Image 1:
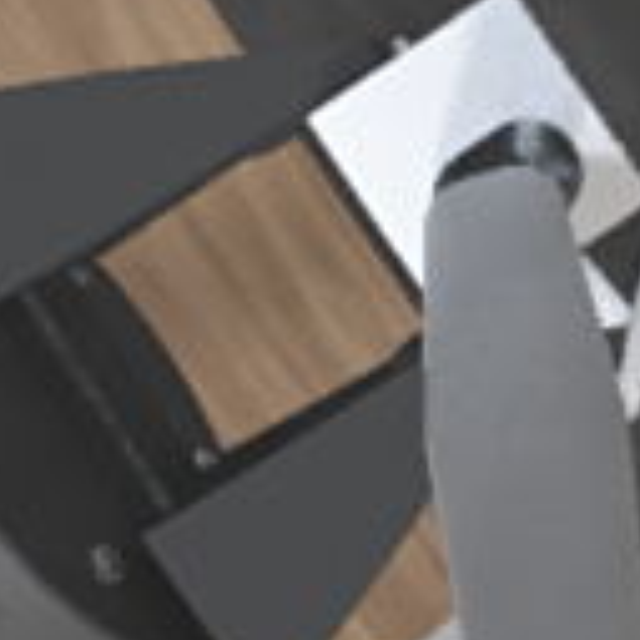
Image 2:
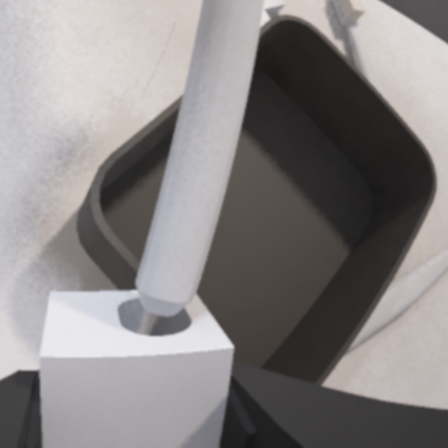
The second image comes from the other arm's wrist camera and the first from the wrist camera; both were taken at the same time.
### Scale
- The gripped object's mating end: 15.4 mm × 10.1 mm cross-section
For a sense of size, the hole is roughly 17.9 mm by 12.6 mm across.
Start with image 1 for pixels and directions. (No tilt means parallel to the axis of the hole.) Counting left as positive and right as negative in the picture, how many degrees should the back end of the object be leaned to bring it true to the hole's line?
5°
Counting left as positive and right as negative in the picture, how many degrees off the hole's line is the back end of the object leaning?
-5°
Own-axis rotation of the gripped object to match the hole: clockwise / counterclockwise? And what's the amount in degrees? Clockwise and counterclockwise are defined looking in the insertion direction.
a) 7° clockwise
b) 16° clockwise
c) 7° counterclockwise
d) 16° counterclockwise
d
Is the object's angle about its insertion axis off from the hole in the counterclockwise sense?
No.
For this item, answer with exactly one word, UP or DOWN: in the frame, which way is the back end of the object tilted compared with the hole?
DOWN
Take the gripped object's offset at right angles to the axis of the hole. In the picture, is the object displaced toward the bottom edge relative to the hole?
Yes
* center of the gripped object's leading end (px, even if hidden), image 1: (492, 206)
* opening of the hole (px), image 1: (507, 186)
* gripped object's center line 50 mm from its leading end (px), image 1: (520, 391)
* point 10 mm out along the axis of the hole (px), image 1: (503, 194)
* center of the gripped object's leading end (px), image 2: (160, 304)
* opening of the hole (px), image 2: (153, 314)
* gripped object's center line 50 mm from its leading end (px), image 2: (230, 19)
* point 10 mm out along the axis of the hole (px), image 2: (155, 263)
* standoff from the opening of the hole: 3 mm
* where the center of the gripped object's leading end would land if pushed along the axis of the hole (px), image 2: (159, 319)
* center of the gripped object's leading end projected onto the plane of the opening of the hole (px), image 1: (493, 203)
